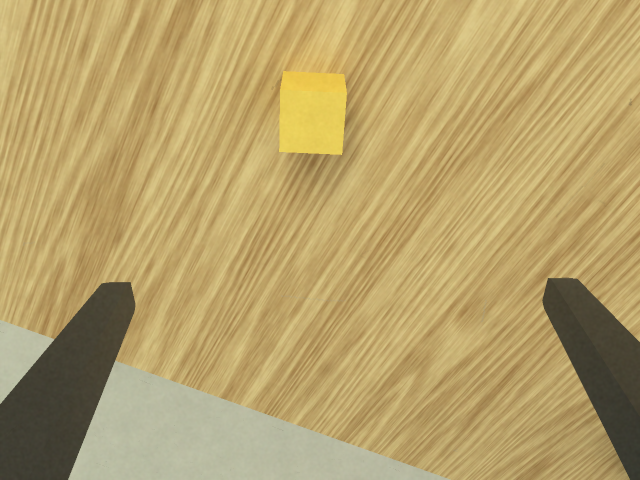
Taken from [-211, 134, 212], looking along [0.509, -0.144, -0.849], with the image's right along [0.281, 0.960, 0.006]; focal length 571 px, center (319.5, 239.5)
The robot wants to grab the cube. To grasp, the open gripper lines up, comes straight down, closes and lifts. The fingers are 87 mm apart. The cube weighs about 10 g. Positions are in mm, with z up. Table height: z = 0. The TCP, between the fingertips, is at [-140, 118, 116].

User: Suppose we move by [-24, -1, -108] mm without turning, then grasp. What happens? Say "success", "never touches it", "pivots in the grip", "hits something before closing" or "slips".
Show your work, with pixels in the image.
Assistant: Open fingertips: [184, 55] and [432, 53]
Their height above the table: 8 mm
Way in: clear.
Between the pads: nothing. They close 4 mm to the side of it.
Answer: never touches it

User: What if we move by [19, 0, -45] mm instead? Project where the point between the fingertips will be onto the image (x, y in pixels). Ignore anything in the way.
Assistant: [351, 249]

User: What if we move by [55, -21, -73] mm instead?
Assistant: [316, 298]
